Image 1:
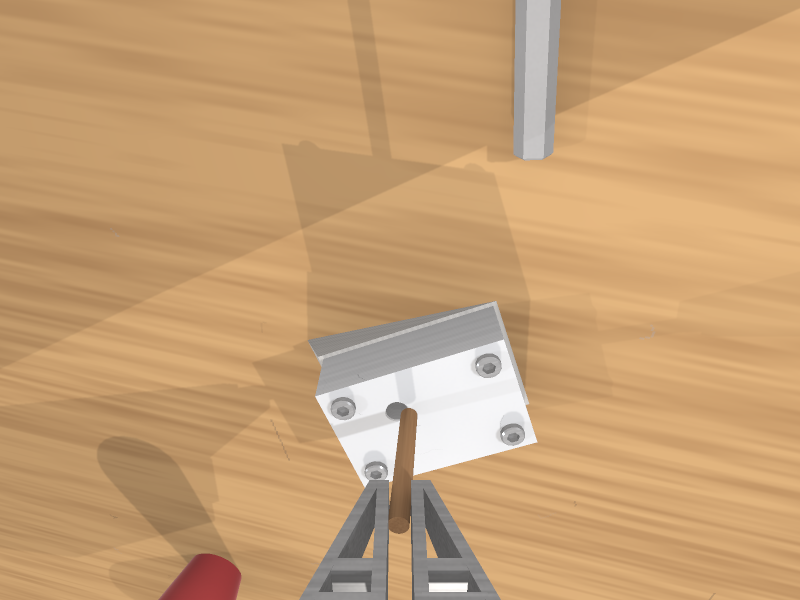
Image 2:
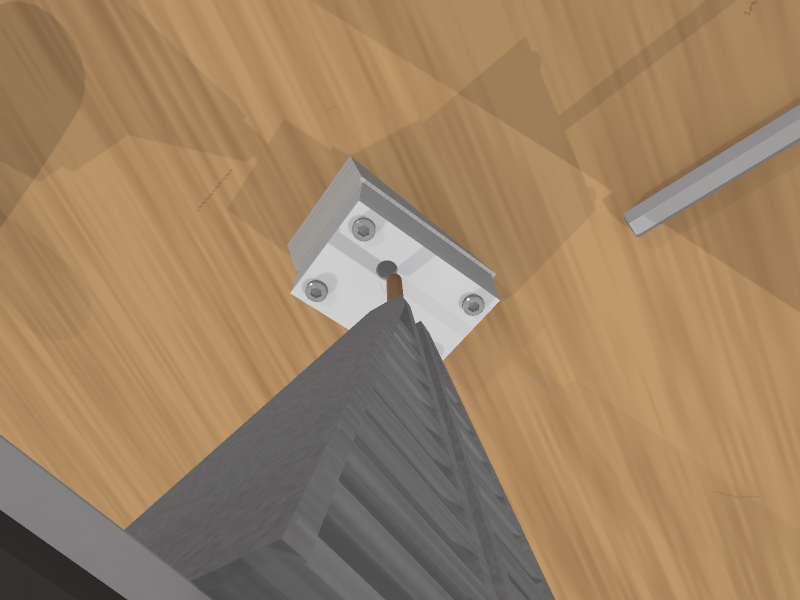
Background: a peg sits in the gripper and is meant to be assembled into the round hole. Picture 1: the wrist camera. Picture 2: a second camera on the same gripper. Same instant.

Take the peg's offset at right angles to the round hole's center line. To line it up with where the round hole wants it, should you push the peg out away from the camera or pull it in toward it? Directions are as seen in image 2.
Pull in

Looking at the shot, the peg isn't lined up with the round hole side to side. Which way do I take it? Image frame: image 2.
Left

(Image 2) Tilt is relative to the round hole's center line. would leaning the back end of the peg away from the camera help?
yes

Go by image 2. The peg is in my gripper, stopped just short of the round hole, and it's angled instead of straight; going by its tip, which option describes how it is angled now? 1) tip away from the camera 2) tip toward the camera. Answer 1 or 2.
1
